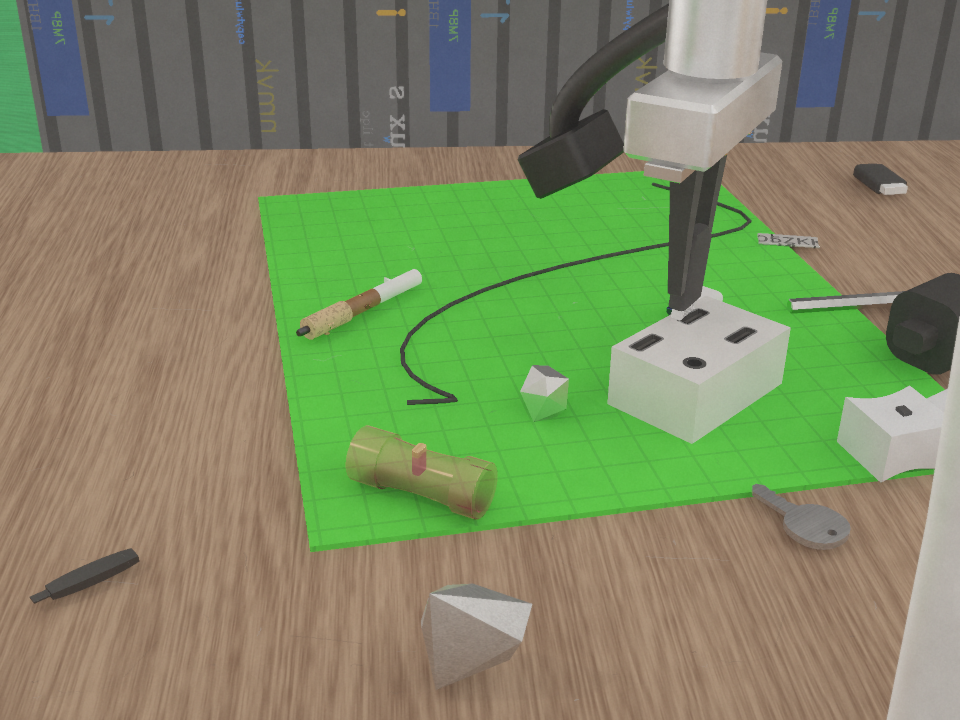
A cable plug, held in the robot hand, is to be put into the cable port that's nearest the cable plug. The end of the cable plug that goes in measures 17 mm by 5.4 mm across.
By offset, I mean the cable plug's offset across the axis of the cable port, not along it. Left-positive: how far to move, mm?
-5.3 mm

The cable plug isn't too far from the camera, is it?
Yes, it is.

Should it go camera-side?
Yes.

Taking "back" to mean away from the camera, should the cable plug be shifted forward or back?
forward

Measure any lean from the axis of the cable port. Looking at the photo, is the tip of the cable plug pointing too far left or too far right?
It's pointing too far left.

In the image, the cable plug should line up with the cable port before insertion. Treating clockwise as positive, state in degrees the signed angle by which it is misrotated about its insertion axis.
-10°

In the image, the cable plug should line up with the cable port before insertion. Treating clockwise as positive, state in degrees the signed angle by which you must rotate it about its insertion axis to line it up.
+10°
